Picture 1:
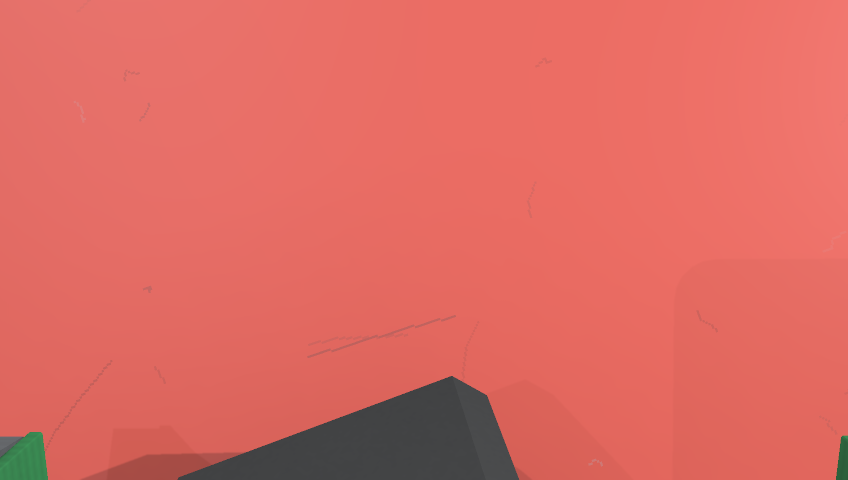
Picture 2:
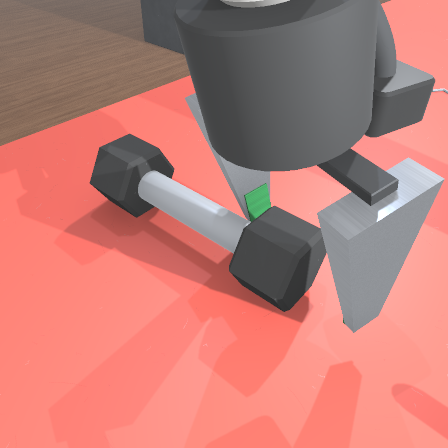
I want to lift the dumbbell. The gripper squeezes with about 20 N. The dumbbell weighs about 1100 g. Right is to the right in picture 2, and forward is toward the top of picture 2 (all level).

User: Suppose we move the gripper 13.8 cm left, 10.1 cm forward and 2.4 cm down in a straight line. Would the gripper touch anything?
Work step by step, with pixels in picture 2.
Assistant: Path of the gripper's tip: [303, 261] to [123, 195]
Height above the table: 1.8 cm to -0.6 cm
After 3.1 cm, a finger hits the dumbbell at [290, 277].
Answer: Yes
